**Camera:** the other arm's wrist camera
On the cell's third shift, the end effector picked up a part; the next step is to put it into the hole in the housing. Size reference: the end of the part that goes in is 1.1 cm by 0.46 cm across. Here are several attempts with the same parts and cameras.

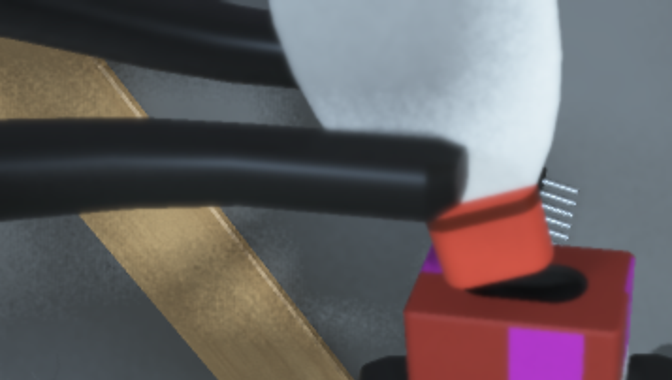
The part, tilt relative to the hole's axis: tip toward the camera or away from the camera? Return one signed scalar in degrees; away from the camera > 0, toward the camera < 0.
1

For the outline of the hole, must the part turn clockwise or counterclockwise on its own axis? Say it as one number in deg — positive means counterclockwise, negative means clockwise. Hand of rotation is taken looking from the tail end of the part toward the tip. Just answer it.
-13

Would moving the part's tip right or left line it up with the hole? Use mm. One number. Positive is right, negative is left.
2.3

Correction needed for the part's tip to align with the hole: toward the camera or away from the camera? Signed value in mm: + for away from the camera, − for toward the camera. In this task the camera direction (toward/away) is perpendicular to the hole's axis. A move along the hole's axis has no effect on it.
4.3

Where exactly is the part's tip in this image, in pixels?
(499, 267)

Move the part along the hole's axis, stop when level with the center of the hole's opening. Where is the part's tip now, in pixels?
(500, 304)

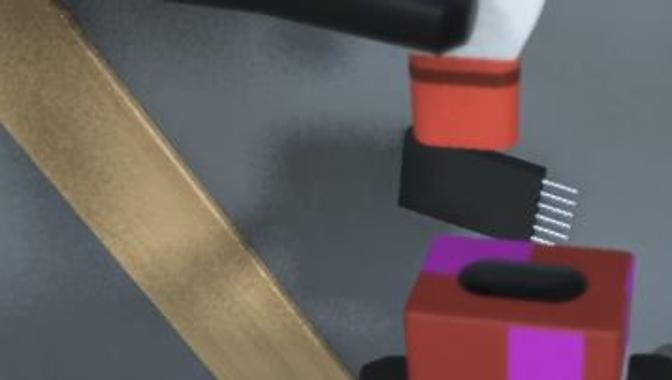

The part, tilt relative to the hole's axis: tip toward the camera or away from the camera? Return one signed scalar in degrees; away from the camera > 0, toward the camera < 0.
0

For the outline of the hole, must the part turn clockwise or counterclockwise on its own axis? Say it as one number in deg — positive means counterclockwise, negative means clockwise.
0

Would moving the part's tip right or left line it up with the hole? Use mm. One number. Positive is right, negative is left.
5.5

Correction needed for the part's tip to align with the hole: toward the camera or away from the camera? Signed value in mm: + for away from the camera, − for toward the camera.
-9.3

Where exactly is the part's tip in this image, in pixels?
(466, 138)

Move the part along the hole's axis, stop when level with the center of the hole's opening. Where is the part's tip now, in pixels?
(469, 233)
